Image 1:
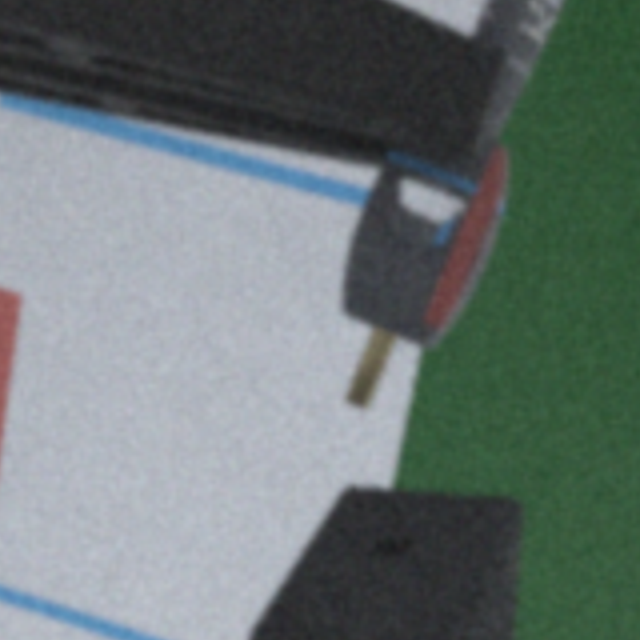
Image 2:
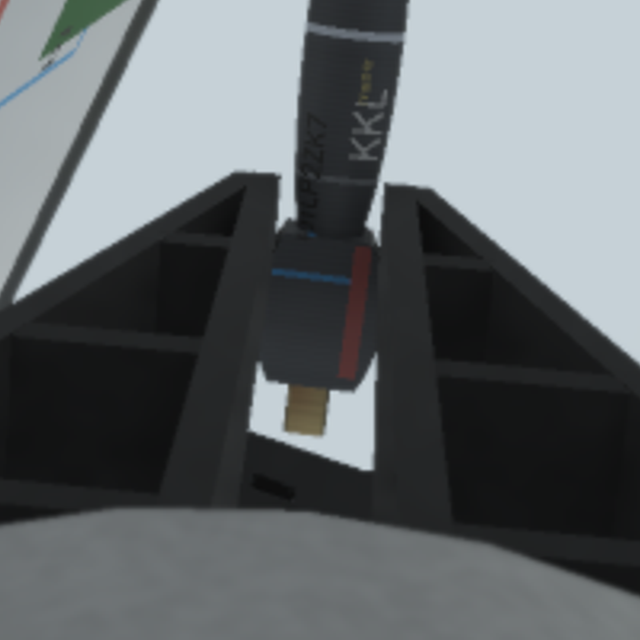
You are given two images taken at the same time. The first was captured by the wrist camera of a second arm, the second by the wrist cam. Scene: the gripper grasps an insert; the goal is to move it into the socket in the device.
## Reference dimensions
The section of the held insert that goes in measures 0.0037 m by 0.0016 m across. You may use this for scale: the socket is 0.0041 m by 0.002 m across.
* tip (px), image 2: (303, 431)
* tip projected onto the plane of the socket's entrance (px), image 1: (349, 543)
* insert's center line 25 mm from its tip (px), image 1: (506, 41)
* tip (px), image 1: (356, 406)
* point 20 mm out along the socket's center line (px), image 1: (407, 242)

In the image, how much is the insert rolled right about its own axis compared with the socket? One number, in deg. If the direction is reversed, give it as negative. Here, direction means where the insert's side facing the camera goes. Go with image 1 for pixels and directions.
+1
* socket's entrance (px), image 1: (391, 546)

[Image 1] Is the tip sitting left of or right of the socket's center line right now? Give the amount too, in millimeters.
left, 2.8 mm

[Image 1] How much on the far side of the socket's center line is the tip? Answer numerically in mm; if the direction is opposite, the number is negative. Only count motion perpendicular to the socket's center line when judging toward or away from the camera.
+0.2
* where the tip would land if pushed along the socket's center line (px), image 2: (271, 506)

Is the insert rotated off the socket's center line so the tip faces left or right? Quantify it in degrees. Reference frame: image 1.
left, 20°

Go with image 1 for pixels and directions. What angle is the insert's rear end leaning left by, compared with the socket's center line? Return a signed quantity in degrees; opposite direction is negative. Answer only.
-20
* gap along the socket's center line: 9.2 mm
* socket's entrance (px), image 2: (273, 486)

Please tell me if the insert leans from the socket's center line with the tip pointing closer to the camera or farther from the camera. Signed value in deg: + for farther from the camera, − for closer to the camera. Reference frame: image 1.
-11

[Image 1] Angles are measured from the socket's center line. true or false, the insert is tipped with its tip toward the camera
true
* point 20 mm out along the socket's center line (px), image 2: (344, 321)
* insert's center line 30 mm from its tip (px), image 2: (346, 102)

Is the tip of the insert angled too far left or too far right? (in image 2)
Too far right

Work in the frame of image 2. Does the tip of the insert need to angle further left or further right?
Further left

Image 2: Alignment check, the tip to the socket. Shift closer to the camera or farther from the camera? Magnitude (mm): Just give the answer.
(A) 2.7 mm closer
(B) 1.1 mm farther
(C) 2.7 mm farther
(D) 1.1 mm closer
C

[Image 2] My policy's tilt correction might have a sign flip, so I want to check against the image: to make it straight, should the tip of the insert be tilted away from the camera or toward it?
The tip should be tilted away from the camera.

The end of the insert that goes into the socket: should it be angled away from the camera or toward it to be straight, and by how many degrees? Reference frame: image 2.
Away from the camera, 17°
